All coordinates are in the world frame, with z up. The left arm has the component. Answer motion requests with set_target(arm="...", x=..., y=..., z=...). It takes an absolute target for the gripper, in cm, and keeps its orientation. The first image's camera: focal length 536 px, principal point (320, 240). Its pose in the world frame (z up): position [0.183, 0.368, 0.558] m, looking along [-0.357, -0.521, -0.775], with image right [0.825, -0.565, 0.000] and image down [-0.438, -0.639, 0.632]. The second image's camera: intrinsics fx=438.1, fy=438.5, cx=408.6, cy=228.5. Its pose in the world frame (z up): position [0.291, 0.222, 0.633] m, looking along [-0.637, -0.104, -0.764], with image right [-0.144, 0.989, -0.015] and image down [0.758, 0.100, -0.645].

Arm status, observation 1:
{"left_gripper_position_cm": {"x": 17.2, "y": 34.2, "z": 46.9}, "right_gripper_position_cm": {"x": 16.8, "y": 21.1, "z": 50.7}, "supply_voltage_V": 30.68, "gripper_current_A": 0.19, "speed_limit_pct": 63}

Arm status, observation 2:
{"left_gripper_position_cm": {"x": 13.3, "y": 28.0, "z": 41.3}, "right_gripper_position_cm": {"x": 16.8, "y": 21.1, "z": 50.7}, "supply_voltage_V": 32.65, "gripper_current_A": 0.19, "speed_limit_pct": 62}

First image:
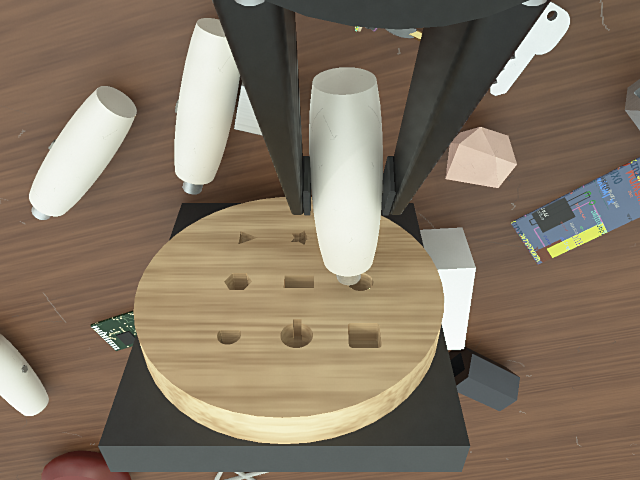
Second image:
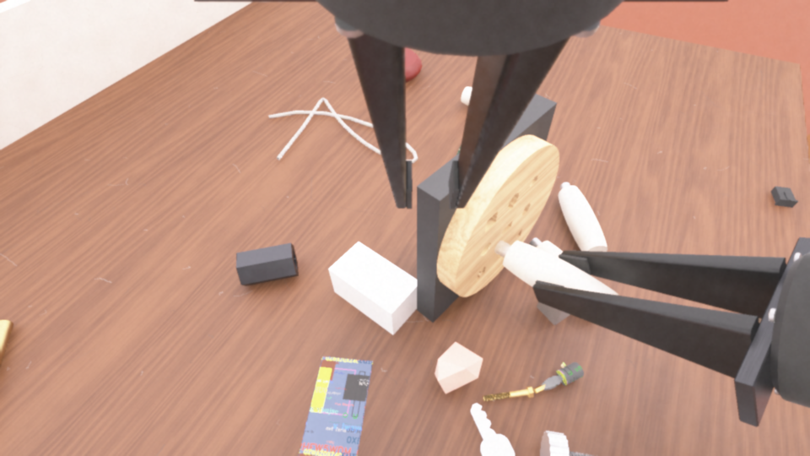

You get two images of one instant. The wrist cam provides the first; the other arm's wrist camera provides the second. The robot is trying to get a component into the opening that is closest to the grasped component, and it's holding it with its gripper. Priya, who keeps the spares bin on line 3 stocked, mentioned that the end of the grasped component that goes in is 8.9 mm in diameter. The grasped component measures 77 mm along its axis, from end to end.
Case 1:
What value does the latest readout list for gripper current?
0.19 A
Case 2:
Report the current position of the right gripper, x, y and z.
{"x": 16.8, "y": 21.1, "z": 50.7}
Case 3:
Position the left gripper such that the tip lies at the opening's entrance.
set_target(arm="left", x=13.4, y=27.3, z=41.0)
